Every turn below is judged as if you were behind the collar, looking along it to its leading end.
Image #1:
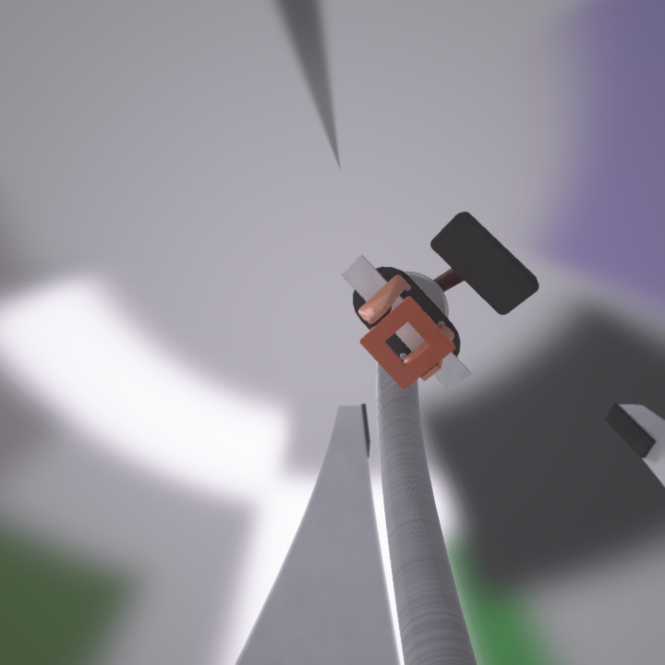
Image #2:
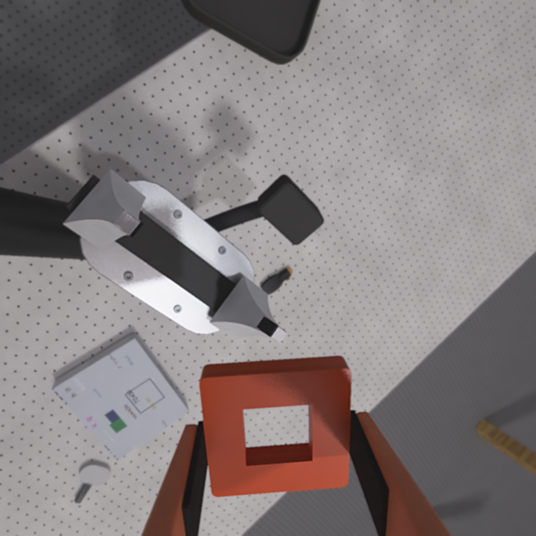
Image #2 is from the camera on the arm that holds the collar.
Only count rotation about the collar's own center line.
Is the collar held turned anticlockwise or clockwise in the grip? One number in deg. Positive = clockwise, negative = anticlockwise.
0
